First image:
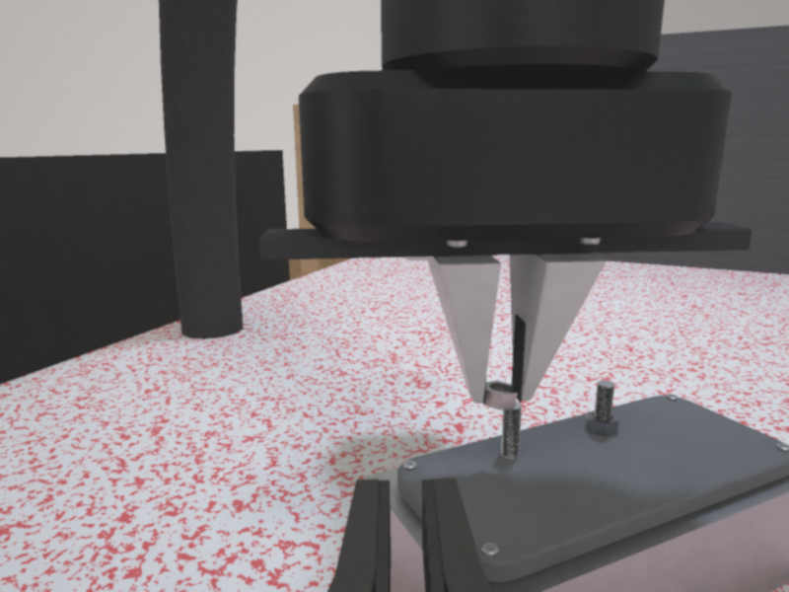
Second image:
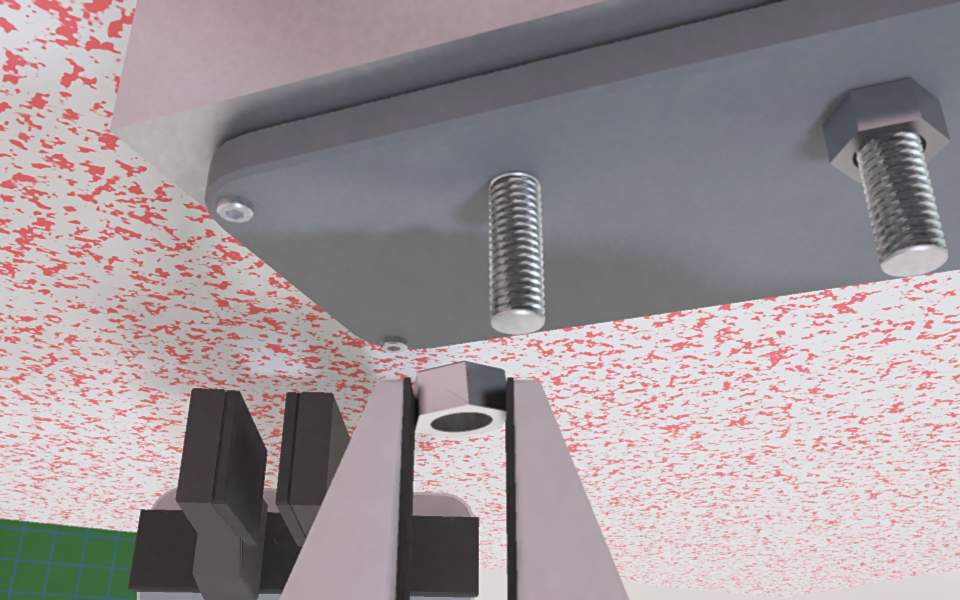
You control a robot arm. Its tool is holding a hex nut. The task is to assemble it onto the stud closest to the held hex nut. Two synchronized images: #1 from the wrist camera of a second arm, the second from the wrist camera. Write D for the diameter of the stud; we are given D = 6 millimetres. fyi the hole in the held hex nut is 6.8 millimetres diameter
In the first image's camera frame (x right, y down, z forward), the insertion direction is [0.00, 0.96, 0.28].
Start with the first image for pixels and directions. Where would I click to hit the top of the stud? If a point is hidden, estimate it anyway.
[512, 404]
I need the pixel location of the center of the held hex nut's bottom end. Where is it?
[498, 402]
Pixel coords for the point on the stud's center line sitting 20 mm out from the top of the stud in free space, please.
[515, 344]
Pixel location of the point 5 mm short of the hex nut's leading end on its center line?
[500, 387]
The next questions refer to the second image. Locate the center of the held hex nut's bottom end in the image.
[457, 378]
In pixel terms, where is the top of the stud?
[517, 324]
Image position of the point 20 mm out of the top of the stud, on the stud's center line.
[521, 512]
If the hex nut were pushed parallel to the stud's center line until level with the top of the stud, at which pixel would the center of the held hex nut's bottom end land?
[458, 346]
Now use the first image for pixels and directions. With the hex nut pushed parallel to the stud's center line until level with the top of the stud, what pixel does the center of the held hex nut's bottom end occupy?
[497, 414]
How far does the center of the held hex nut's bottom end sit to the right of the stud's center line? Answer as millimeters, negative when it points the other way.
-4
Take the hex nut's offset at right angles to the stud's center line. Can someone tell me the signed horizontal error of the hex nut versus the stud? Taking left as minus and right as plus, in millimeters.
-4 mm
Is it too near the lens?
Yes
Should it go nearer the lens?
No
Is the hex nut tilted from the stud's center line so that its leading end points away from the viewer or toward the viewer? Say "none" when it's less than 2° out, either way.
none
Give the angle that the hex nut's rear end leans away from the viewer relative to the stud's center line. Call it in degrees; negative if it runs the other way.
1
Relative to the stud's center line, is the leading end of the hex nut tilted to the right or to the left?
left
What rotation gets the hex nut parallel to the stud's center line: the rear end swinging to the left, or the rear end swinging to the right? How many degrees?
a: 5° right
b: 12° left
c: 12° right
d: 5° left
d
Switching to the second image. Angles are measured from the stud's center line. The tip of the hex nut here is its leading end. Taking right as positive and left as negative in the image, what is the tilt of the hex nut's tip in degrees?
-5°
